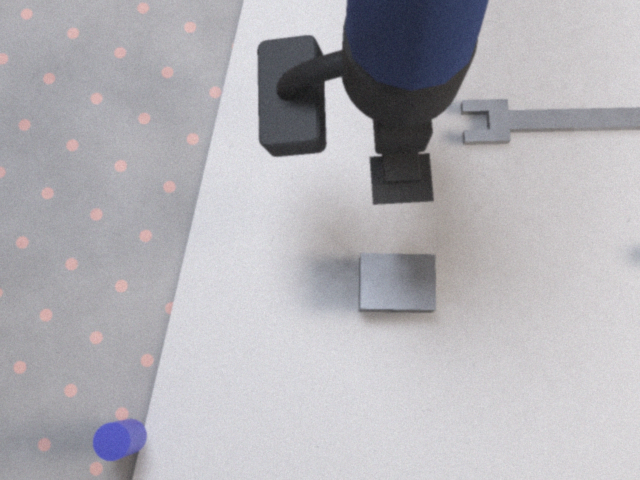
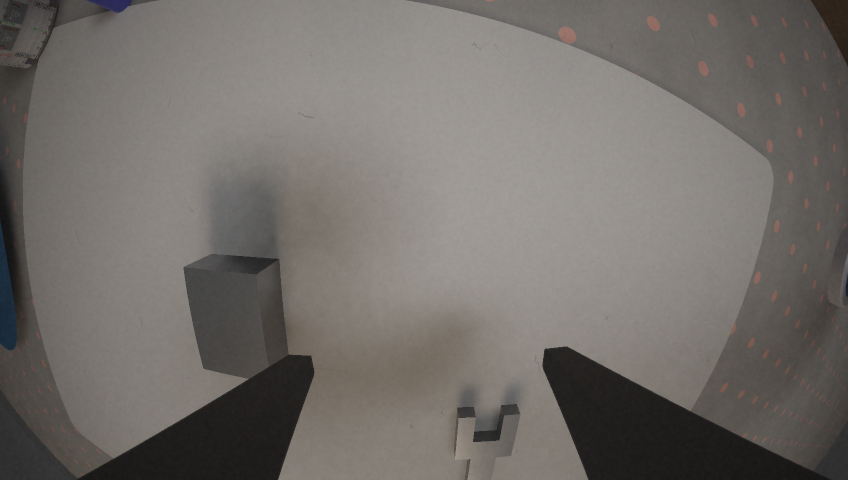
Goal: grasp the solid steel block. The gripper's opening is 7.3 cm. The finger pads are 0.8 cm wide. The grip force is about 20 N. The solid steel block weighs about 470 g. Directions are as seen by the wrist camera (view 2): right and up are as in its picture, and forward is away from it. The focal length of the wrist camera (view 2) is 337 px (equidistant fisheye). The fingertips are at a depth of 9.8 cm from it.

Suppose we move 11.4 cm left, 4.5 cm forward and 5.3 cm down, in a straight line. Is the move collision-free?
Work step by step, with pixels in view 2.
Path of the gripper's tip: (428, 365) to (216, 407)
Height above the table: 6.3 cm to 2.9 cm
Nothing is in the way.
Answer: Yes.
